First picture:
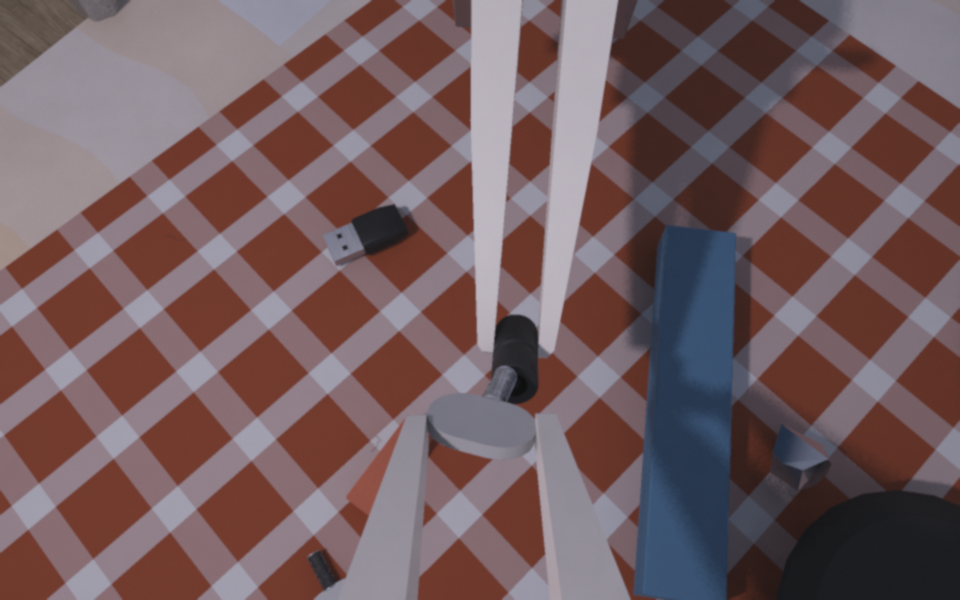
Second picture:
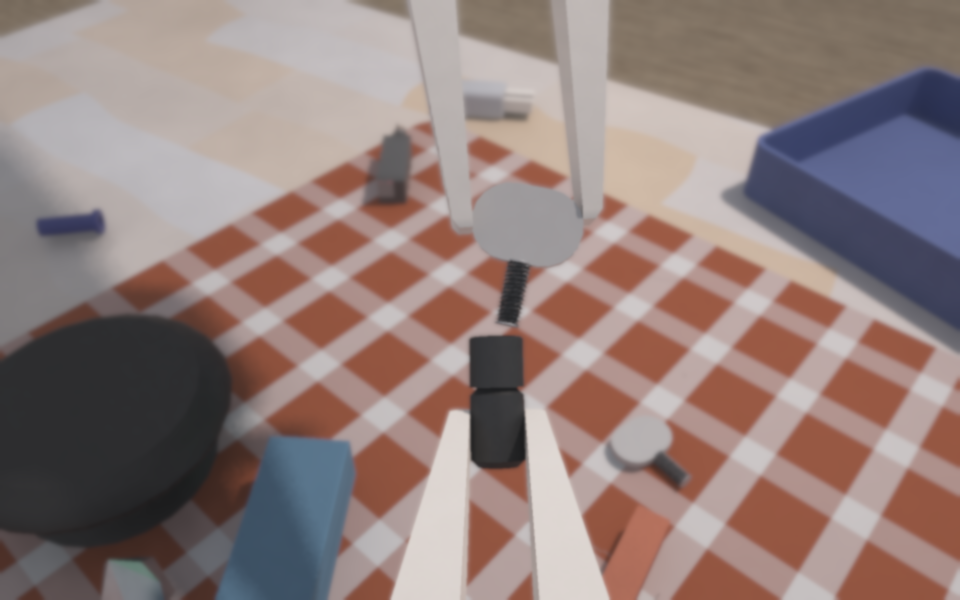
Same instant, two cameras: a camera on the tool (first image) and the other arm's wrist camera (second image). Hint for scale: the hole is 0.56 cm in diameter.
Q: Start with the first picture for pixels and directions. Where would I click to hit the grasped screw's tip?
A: (505, 375)

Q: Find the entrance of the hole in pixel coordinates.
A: (514, 385)

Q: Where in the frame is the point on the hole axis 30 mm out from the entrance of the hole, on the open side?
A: (511, 478)

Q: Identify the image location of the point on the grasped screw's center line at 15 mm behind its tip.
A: (486, 414)

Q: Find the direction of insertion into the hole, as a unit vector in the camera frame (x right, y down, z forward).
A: [0.06, -0.45, 0.89]

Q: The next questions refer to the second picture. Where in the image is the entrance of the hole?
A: (495, 336)

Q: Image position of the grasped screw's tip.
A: (506, 325)

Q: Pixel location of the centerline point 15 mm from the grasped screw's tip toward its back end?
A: (522, 246)

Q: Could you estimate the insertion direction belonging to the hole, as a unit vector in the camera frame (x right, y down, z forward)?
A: [0.02, 0.99, -0.11]

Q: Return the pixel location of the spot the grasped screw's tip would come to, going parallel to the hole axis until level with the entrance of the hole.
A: (506, 335)

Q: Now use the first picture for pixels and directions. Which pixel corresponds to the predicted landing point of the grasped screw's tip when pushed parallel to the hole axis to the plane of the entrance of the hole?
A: (506, 371)

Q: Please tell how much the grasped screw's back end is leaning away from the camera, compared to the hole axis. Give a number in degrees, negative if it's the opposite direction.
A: -2

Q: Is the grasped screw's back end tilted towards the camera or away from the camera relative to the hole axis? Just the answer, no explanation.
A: Towards

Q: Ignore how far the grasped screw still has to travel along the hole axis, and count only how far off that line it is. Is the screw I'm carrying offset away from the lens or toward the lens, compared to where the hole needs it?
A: It's offset toward the lens.

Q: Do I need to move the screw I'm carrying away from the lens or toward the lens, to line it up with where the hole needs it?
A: I need to move it away from the lens.

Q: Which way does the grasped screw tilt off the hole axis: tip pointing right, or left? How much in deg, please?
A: Right, 13 degrees

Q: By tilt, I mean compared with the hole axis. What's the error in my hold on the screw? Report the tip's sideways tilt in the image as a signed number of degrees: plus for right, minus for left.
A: 13°
